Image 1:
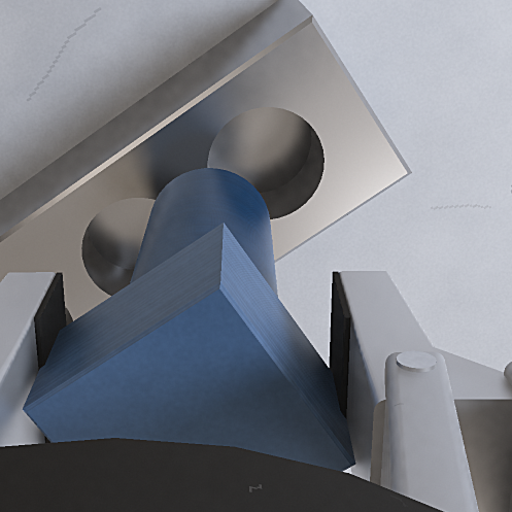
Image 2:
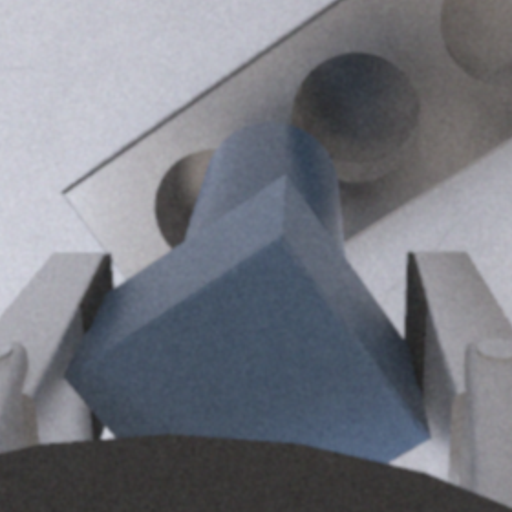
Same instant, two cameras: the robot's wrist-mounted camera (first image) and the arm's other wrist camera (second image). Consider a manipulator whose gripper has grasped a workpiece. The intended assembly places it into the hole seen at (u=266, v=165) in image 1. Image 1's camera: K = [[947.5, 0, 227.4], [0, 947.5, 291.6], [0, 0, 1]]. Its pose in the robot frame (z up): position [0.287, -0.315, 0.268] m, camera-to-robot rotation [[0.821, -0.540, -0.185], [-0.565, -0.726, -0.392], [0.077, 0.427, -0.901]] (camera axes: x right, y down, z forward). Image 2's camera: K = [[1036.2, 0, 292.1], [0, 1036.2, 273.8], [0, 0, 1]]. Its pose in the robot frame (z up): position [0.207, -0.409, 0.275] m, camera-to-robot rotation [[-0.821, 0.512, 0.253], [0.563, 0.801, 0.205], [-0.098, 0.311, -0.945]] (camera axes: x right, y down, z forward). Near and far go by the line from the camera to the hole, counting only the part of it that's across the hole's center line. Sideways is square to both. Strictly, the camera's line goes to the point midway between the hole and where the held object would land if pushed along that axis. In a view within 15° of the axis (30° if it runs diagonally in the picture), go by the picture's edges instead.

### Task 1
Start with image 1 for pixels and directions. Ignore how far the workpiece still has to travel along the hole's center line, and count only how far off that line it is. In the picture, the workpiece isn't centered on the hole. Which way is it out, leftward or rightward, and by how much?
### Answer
Leftward, 15.4 mm
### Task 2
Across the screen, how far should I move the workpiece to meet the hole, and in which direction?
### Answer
15.4 mm to the right
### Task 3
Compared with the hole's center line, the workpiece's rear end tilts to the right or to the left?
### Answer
Left
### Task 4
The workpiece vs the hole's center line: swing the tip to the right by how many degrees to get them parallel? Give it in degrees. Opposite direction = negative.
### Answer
-4
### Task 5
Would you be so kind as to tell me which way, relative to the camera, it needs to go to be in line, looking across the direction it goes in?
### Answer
Toward the camera
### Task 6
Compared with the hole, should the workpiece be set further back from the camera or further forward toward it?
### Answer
Further forward
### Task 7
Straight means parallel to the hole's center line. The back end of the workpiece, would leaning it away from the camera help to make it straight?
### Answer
Yes
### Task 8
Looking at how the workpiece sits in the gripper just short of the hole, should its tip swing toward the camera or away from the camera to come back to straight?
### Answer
Its tip should swing 5° toward the camera.
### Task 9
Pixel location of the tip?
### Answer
(209, 227)
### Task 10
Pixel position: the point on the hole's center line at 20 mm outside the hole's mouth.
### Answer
(277, 194)
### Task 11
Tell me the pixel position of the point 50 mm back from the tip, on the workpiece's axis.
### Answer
(201, 319)
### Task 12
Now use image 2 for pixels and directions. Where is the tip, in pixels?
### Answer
(271, 187)
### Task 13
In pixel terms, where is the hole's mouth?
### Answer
(215, 210)
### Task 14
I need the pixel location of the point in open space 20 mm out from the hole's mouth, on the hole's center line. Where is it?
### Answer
(198, 236)
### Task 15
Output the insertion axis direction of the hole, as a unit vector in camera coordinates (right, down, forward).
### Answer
[0.10, -0.31, 0.95]
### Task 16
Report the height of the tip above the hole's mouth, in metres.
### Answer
0.0146 m
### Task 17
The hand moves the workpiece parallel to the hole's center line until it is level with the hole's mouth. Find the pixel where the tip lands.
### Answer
(279, 171)
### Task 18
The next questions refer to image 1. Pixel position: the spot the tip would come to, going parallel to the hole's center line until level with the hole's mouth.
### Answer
(206, 203)
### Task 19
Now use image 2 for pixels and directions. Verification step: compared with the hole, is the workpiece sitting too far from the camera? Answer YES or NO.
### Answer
NO
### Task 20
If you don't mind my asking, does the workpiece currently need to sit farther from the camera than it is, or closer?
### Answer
farther
